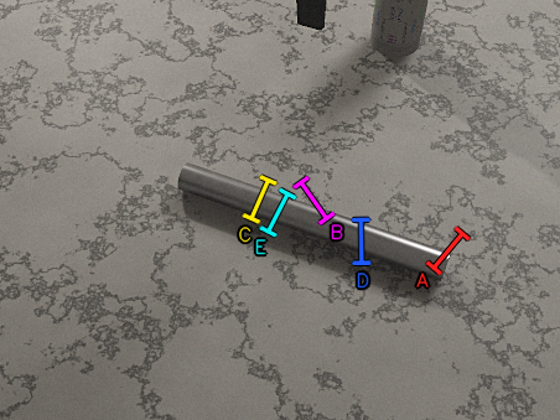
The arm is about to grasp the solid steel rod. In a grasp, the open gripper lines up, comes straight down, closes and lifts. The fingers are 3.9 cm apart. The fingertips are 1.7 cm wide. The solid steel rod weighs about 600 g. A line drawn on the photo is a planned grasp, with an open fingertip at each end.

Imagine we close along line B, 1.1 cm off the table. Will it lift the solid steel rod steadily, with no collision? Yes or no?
No
